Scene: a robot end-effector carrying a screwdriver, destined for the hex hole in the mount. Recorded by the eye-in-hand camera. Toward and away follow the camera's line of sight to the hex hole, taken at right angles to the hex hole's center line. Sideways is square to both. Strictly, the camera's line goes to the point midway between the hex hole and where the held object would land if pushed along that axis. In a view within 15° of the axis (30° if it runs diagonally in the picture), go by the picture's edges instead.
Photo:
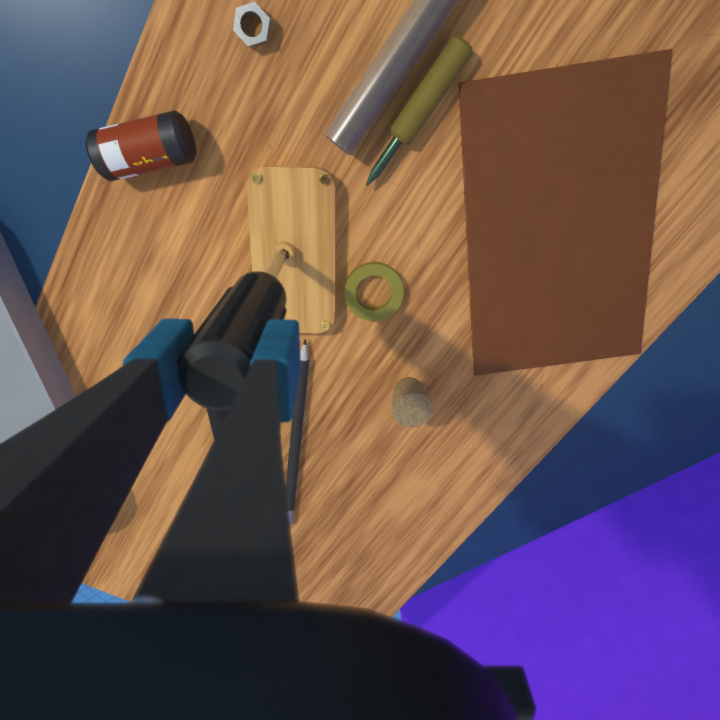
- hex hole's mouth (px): (283, 254)
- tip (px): (281, 254)
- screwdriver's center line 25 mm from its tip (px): (275, 266)
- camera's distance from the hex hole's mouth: 28.7 cm
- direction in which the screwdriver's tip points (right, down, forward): [-0.02, -0.42, 0.91]
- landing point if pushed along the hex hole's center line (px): (281, 254)
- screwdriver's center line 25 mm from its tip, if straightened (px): (275, 266)
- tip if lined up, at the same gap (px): (283, 254)
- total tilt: 0°
